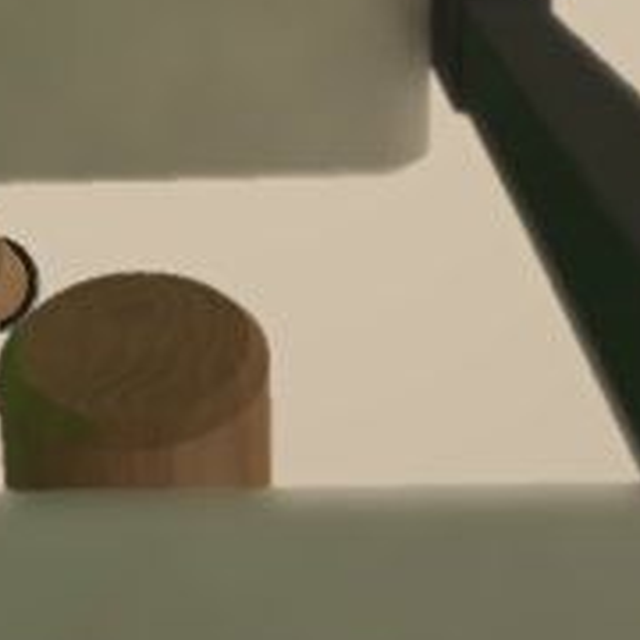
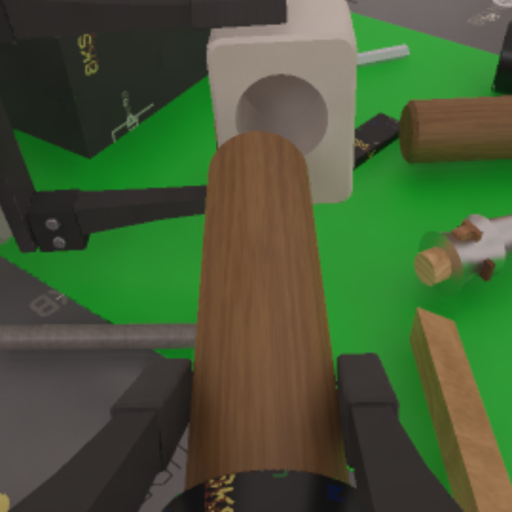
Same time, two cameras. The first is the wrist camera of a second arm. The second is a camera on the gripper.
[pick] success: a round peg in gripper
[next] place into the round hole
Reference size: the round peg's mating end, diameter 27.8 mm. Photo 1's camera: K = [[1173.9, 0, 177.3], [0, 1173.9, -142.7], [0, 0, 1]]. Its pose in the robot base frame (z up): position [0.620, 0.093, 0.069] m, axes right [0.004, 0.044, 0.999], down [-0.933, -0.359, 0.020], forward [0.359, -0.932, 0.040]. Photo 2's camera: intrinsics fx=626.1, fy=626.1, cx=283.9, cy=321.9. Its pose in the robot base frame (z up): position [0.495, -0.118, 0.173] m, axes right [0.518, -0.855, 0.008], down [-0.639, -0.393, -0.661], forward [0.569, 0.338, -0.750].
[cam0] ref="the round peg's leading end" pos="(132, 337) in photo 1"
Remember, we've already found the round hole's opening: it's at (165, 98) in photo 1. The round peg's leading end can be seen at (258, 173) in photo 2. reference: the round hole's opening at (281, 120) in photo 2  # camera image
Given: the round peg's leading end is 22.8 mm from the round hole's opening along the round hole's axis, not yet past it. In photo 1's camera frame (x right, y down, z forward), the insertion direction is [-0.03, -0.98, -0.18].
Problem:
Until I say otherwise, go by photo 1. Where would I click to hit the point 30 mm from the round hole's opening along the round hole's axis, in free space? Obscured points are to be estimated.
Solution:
(174, 361)
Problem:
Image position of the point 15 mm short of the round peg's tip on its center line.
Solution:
(138, 464)
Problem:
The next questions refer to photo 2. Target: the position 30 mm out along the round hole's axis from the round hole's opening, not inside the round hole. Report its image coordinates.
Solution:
(281, 174)
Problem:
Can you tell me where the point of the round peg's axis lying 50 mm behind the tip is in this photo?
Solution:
(261, 294)
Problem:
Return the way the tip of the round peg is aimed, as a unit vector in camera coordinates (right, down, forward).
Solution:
[-0.05, -0.71, 0.70]
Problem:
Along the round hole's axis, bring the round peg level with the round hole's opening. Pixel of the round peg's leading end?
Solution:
(260, 132)
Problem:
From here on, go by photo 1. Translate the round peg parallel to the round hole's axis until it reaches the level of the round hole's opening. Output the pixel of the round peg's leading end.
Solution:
(123, 125)
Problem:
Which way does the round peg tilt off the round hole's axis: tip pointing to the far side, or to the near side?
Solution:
Near side
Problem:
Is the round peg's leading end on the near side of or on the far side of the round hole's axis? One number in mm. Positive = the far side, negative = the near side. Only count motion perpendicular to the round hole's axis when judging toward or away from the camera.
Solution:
-6.4
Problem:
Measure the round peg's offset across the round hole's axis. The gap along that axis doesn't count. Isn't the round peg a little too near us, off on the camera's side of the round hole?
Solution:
Yes
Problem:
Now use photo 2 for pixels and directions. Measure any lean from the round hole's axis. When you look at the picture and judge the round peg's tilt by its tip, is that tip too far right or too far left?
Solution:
The tip is too far left.
